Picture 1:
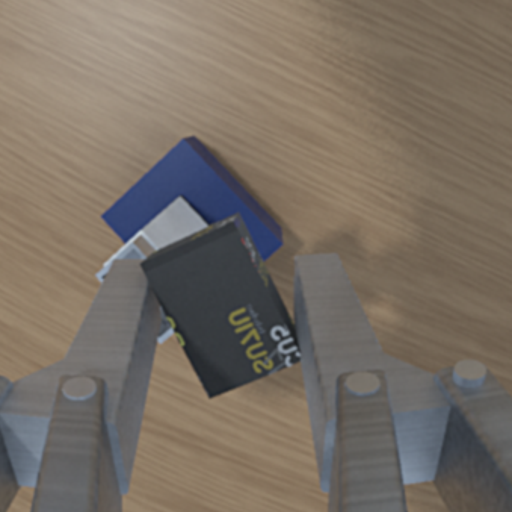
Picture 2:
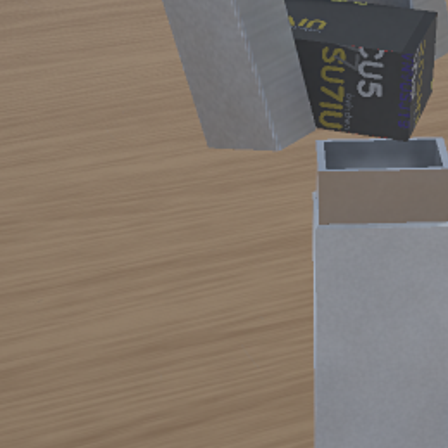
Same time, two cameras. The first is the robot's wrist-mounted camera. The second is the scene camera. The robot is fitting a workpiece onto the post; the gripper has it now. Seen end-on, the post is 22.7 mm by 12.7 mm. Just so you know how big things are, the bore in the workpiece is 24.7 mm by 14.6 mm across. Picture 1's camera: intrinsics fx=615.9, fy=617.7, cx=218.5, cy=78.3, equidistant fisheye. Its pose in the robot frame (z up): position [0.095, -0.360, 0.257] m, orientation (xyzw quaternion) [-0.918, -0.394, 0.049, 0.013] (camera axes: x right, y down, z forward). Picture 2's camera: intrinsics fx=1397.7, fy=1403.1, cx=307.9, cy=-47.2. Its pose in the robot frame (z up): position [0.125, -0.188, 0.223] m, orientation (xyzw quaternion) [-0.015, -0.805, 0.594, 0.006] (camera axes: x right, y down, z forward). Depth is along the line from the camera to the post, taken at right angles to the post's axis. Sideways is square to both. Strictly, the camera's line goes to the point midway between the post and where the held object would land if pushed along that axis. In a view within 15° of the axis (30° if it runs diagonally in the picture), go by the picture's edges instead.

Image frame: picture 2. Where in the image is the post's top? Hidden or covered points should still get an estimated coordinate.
x=382, y=154
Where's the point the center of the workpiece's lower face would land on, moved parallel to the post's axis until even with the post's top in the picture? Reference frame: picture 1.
x=233, y=273
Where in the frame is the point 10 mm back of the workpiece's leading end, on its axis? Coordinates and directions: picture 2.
x=332, y=45
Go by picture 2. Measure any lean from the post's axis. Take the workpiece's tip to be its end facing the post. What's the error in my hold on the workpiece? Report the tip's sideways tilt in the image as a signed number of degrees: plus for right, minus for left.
-3°
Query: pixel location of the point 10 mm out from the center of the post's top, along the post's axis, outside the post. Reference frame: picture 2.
x=382, y=100
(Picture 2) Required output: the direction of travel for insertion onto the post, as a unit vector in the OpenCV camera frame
[0.01, 0.96, 0.29]
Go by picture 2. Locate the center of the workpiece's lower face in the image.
x=329, y=104
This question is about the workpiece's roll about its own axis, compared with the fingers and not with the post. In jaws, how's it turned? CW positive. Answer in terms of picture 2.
-24°
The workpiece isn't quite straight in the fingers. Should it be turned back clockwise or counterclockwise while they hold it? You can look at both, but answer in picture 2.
It should be turned back clockwise, 24 degrees.
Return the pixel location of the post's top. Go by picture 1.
x=146, y=293
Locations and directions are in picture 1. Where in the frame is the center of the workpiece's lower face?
x=228, y=295
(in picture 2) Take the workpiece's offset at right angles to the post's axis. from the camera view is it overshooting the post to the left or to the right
to the left
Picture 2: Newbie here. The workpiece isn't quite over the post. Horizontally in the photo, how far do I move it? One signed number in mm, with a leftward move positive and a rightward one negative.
-8.7 mm
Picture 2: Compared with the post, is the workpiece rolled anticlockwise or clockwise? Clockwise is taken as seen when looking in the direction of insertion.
Clockwise
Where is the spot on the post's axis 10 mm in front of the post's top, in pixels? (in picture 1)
x=137, y=306
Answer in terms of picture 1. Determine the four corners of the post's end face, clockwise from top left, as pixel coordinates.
x=95, y=275, x=132, y=241, x=198, y=311, x=160, y=343
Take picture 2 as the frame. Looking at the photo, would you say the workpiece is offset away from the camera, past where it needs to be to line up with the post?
No
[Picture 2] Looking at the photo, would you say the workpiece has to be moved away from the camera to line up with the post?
Yes
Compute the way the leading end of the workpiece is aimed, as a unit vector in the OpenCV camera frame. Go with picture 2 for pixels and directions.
[-0.04, 0.95, 0.30]
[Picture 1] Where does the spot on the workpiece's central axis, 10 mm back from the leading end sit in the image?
x=223, y=307
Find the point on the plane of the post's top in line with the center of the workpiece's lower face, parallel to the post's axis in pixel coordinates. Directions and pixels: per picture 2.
x=330, y=205
